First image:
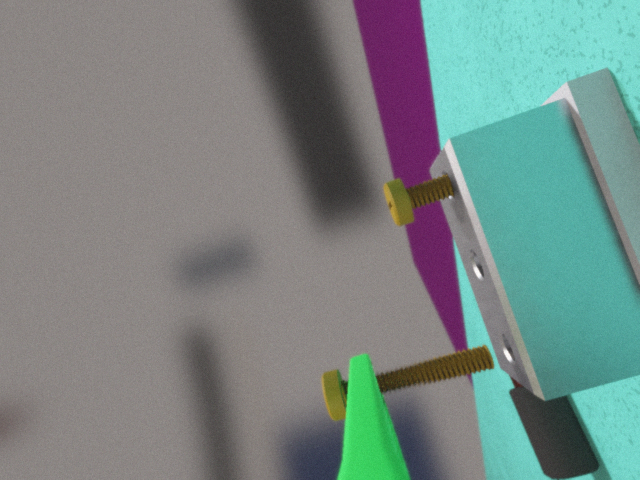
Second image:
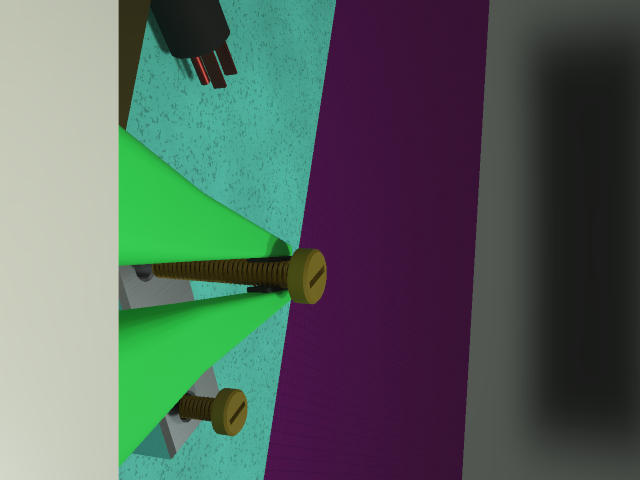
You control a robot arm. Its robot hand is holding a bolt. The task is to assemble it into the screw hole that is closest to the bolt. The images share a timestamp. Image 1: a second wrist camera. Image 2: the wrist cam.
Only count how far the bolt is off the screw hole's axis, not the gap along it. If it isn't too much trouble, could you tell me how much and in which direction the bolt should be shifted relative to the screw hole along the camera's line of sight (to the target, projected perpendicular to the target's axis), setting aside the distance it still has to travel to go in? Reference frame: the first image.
1.1 mm away from the camera
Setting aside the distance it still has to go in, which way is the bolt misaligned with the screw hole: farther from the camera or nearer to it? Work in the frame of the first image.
Nearer
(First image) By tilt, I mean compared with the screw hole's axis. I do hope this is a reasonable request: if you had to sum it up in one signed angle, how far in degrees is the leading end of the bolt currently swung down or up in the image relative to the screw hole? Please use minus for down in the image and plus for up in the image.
-2.1°
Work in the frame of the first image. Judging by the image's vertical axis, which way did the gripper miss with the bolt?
Down
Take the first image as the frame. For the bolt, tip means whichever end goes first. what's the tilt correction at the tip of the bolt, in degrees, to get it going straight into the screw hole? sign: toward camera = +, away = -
+1.6°
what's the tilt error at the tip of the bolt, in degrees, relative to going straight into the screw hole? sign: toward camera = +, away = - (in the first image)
-1.6°
